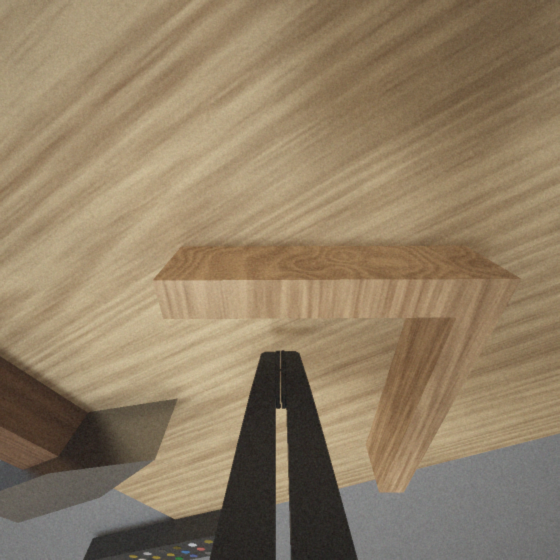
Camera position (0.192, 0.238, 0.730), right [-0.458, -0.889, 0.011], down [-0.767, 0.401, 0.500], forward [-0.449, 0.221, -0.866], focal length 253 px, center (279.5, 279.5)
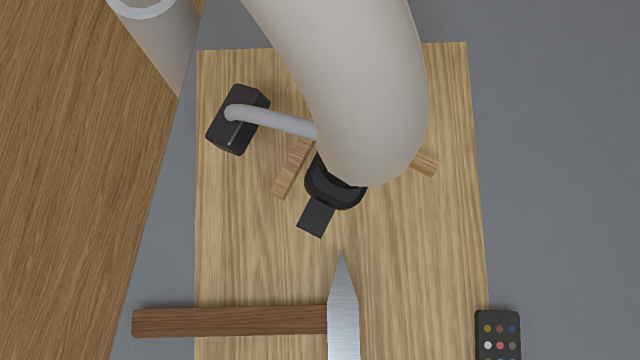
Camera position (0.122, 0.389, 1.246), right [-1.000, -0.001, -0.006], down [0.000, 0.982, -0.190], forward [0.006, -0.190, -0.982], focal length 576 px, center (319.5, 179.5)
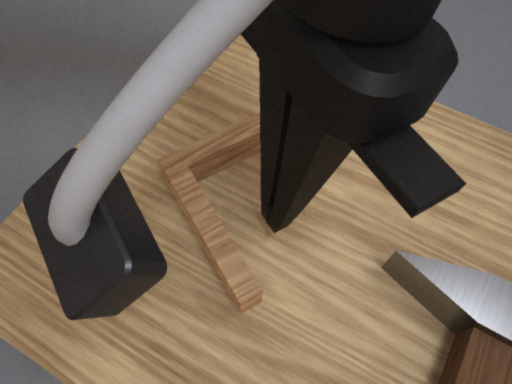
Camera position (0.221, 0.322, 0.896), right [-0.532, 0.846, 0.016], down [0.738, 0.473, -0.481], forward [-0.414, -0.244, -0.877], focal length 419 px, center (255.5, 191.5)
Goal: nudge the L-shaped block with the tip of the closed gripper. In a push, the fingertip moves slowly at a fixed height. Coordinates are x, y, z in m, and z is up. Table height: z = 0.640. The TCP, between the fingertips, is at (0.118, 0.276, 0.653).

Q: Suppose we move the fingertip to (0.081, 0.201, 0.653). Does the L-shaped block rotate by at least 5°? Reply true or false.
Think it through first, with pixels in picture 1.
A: The push goes from (280, 357) to (475, 353).
In picture 1, it goes mostly right.
The center of mass is at (378, 356).
The push's line passes through the center of mass.
Pushing right, through the center of mass, slides it with almost no turn.
Answer: false
